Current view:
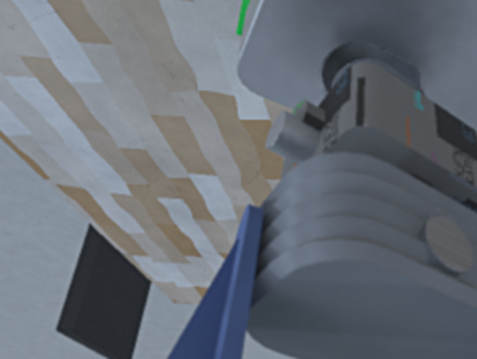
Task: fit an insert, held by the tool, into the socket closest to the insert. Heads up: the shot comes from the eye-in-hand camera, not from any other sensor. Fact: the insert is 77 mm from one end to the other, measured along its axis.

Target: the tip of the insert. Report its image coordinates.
x=380, y=97

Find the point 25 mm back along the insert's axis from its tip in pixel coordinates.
x=380, y=159

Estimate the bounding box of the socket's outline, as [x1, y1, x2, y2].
[322, 44, 421, 120]

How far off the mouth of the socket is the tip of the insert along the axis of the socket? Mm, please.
9 mm

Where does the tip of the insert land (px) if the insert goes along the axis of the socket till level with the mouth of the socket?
x=379, y=78

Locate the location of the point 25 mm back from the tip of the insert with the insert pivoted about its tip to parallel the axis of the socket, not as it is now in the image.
x=384, y=159

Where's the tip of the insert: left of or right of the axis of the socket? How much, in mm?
2 mm right

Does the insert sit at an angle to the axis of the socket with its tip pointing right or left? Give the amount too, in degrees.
2 deg right

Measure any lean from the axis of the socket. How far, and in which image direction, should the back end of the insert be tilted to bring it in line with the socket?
2° to the right

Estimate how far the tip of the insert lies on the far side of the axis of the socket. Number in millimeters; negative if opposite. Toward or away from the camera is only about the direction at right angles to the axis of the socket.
-2

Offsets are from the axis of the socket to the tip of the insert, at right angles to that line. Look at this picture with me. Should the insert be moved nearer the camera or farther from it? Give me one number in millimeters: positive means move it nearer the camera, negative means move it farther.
-2 mm

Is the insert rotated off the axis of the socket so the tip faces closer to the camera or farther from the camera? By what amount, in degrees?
1 deg farther

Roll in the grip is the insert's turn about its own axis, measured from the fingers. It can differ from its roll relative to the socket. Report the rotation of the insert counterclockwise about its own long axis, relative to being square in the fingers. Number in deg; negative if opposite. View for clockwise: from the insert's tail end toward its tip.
-11

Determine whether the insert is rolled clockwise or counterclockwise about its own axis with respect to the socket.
clockwise

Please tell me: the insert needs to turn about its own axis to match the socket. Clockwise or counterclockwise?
counterclockwise

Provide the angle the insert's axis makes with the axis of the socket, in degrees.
2
